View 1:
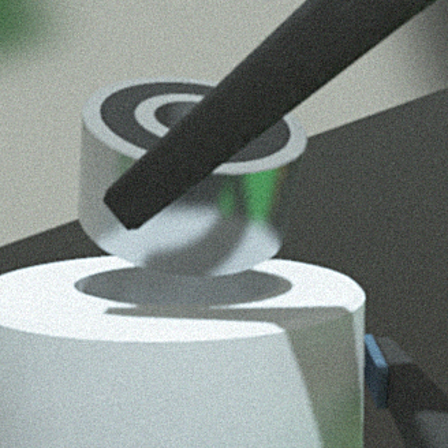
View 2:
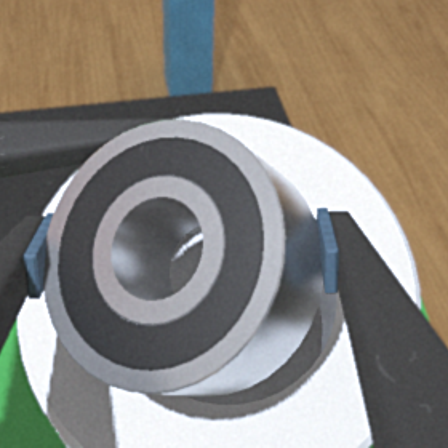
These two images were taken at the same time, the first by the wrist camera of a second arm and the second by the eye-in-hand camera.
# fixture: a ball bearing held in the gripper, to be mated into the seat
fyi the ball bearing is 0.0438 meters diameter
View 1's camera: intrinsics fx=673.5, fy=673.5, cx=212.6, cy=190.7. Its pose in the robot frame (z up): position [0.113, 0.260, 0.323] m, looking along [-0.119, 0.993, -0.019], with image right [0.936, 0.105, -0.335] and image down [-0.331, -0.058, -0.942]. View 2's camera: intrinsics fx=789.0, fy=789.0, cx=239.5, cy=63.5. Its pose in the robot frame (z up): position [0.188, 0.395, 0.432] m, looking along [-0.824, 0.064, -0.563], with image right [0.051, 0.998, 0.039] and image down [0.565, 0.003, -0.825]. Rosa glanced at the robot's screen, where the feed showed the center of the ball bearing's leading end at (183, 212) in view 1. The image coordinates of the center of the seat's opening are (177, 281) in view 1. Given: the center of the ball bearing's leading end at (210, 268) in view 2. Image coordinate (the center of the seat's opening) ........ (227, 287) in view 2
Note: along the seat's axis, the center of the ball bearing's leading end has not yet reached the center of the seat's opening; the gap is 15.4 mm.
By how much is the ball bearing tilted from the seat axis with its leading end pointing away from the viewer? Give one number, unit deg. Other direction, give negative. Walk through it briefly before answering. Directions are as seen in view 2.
Leading end at (210, 268)
20 mm back along its center line: (160, 249)
If it were straight, that would be at (212, 222)
The difference has a component of 26.1 px toward the viewer
At about 5.73 px/mm, that's 26.1 / 5.73 = 4.6 mm
Its tail end leans asin(4.6 / 20) = 13° that way, so its leading end points away from the viewer
So: 13
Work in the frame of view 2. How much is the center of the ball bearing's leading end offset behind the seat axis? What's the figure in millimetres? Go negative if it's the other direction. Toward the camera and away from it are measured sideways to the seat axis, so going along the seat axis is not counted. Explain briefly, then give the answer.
View 2: leading end at (210, 268), seat at (227, 287)
View 1: leading end at (183, 212), seat at (177, 281)
Let g be the gap along the axis, d the offset away from view 2's camera, and s the offset to the right in view 2
s ≈ -3.7 mm
In view 2 it looks 3.1 mm out along the axis: 0.35 g + 0.94 d + 0.03 s = 3.1
In view 1 it looks 14.4 mm out along the axis: 0.98 g + 0.05 d + 0.18 s = 14.4
Solving: g = 15.5 mm, d = -2.4 mm
So: -2.4
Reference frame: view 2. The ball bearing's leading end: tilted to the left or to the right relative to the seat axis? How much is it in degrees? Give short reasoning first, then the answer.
Leading end at (210, 268)
20 mm back along its center line: (160, 249)
If it were straight, that would be at (212, 222)
The difference has a component of 49.1 px to the left
At about 6.1 px/mm, that's 49.1 / 6.1 = 8.0 mm
Its tail end leans asin(8.0 / 20) = 24° that way, so its leading end points to the right
So: Right, 24°
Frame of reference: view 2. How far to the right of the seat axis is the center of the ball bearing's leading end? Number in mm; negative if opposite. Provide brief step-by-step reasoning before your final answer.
Leading end at (210, 268), seat at (227, 287)
Gap along the axis ≈ 15.4 mm
Pushed straight in, it lands at (208, 297)
Its miss has a component of 18.2 px to the left
Scale that way ≈ 4.96 px/mm
Offset = 18.2 / 4.96 = 3.7 mm
So: -3.7
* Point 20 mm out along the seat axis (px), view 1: (177, 189)
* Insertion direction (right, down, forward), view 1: [0.00, 1.00, 0.06]
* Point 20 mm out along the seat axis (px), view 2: (231, 248)
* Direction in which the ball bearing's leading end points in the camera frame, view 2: [0.37, 0.37, 0.85]
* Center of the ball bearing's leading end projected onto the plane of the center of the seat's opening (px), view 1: (183, 285)
